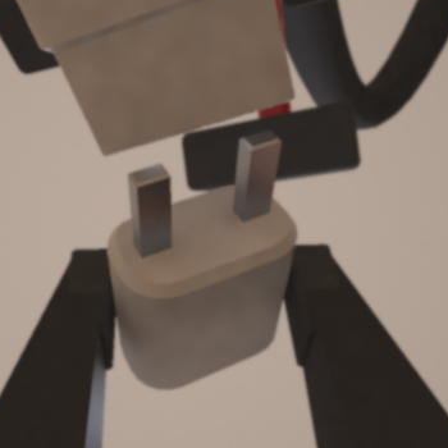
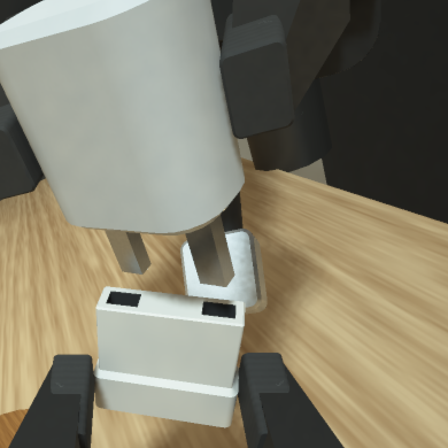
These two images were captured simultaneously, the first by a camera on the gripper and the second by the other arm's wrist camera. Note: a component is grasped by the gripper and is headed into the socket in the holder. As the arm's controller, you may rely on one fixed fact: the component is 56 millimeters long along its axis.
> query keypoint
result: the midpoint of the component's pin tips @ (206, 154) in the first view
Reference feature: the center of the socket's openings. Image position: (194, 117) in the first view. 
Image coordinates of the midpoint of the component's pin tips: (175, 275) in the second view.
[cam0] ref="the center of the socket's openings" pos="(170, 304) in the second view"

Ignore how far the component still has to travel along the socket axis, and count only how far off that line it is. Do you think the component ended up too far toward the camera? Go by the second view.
No
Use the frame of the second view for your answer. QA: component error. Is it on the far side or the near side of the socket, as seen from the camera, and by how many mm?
Far side, 3.5 mm
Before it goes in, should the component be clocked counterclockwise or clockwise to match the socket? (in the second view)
counterclockwise
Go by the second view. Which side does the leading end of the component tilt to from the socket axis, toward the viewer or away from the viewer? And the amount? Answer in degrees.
5 deg away
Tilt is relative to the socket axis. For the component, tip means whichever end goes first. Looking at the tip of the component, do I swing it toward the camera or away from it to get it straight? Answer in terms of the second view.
Toward
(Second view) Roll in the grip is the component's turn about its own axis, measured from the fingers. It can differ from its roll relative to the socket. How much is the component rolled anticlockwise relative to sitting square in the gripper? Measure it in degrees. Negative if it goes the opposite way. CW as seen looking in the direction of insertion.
-24
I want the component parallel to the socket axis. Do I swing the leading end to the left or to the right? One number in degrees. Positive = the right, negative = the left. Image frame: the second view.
-18
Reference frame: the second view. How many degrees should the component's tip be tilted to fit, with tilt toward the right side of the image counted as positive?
-18°
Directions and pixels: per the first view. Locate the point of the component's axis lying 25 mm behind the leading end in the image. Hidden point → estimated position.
(202, 251)
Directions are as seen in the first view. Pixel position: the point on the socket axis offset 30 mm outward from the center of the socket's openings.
(237, 241)
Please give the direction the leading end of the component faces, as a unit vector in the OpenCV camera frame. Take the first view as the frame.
[-0.03, -0.70, -0.71]
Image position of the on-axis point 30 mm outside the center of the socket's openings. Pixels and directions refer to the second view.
(178, 177)
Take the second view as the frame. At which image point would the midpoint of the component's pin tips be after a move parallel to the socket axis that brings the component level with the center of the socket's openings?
(173, 295)
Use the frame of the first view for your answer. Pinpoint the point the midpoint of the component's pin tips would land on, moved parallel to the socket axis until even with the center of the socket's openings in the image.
(197, 127)
